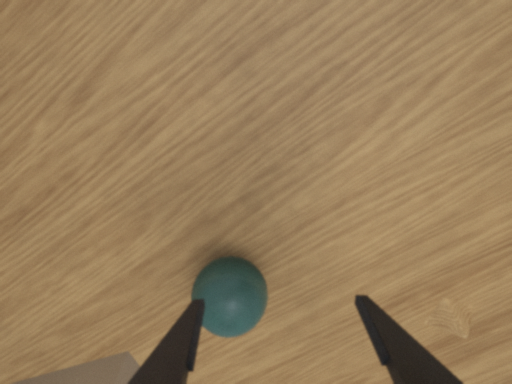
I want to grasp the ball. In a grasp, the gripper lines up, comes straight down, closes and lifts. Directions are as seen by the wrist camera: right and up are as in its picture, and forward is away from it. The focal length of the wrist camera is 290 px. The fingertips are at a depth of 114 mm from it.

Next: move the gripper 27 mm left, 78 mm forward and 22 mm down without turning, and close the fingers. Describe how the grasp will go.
It's held firmly, and lifts cleanly.

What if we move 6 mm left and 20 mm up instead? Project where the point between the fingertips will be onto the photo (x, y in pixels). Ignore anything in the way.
[263, 250]

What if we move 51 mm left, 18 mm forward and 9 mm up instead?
[165, 265]

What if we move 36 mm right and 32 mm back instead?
[414, 342]

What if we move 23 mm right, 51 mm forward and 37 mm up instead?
[312, 202]

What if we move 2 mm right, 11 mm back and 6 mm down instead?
[287, 328]

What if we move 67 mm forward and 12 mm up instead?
[271, 241]

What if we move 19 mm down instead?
[279, 348]

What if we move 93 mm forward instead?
[269, 251]
